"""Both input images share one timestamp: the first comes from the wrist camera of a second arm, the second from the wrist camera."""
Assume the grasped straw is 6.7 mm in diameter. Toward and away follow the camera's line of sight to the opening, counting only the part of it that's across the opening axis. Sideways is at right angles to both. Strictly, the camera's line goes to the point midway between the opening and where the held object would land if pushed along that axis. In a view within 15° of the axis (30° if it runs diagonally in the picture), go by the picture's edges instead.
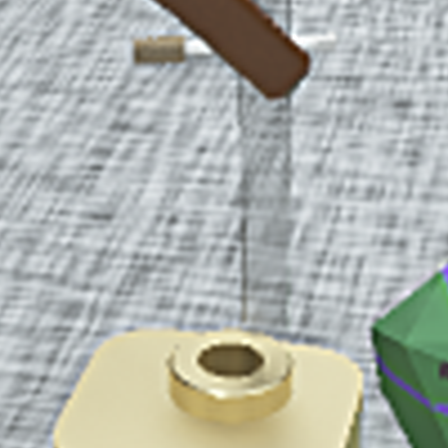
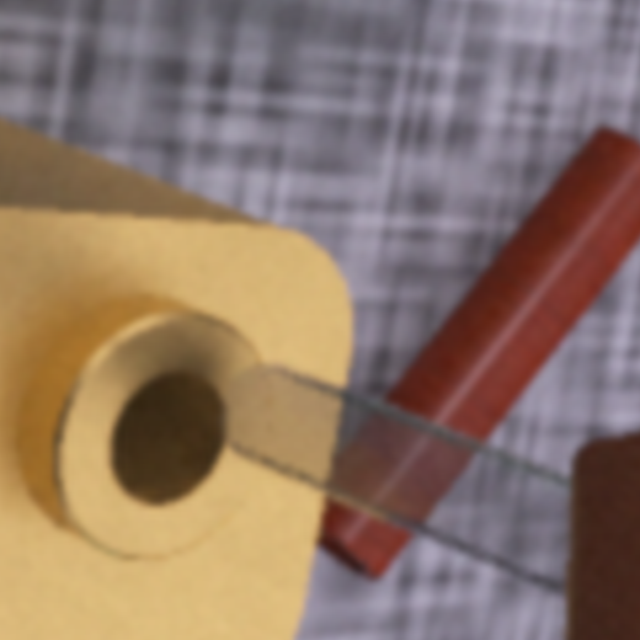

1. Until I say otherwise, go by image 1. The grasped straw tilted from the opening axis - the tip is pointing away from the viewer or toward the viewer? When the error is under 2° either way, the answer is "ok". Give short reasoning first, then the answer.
If it were straight, the grasped straw would be seen about 59° from end-on
It's seen about 62° from end-on
Its tail end leans 62 - 59 = 3° away from the viewer, so its tip points toward the viewer
Answer: Toward
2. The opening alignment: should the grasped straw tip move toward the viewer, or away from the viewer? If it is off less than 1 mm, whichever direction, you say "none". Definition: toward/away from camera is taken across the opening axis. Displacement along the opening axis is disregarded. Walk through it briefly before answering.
Image 1: tip at (264, 327), opening at (230, 360)
Image 2: tip at (262, 411), opening at (169, 438)
Let g be the gap along the axis, d the offset away from image 1's camera, and s the offset to the right in image 1
s ≈ 4.6 mm
In image 1 it looks 4.5 mm out along the axis: 0.85 g + 0.52 d - 0.01 s = 4.5
In image 2 it looks -4.3 mm across the axis (down is positive): -0.84 d - 0.54 s = -4.3
Solving: g = 4.0 mm, d = 2.2 mm
Answer: Toward
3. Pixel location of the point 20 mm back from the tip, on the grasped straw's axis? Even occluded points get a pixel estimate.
(264, 193)
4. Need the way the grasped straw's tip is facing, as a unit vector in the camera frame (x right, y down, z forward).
[0.03, 0.86, 0.50]
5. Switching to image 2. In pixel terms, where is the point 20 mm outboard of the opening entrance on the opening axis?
(356, 530)
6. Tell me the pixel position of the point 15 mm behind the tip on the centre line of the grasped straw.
(402, 469)
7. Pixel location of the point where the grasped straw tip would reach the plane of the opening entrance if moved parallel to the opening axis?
(227, 394)
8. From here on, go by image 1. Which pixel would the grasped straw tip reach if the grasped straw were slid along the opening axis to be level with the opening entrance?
(264, 352)
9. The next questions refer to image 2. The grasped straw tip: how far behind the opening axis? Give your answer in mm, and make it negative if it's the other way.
2.8
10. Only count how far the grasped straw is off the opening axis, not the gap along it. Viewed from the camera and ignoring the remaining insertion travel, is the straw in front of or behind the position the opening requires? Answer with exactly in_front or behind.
behind
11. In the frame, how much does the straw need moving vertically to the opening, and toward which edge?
4.2 mm, toward the bottom edge
